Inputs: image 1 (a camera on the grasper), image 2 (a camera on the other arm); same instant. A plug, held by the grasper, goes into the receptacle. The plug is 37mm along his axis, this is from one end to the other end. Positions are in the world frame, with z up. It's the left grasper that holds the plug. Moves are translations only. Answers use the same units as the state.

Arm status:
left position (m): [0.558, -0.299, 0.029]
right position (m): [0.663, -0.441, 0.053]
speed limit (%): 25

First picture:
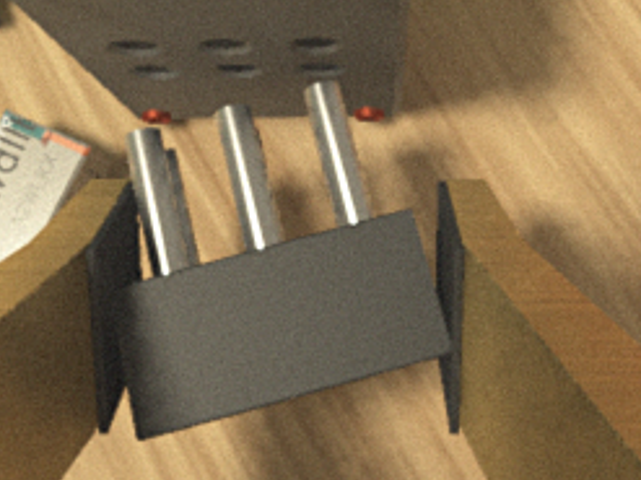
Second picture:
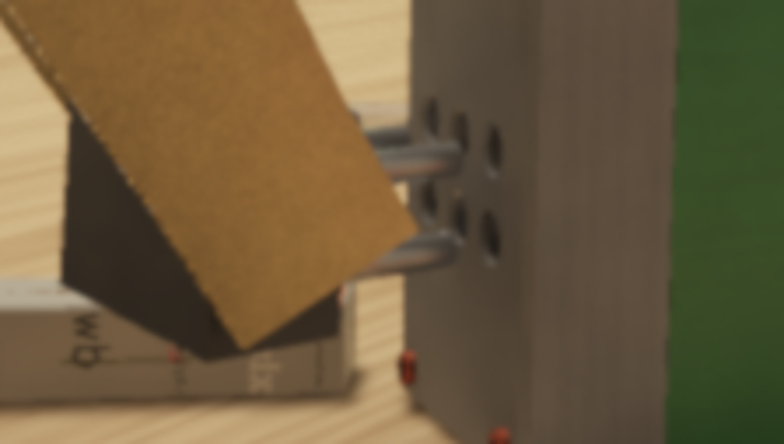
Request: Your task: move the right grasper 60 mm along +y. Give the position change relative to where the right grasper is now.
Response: [0.000, 0.060, 0.000]
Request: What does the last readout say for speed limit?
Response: 25%
